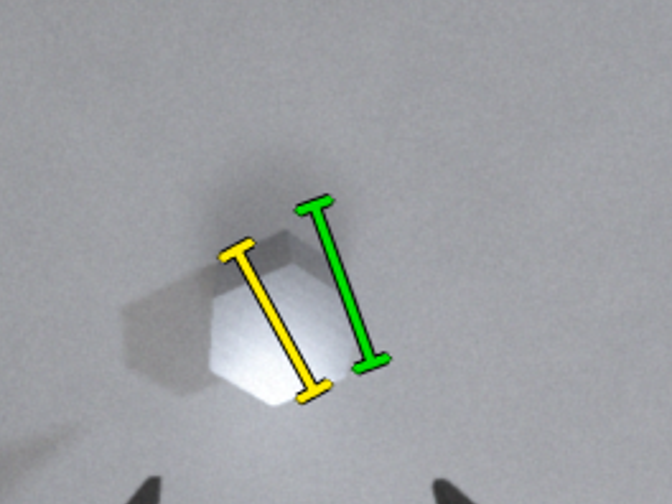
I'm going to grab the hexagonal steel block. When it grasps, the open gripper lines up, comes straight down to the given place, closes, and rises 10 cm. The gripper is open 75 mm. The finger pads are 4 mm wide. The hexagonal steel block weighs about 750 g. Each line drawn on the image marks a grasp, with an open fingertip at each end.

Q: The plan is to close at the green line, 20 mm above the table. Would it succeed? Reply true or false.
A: false
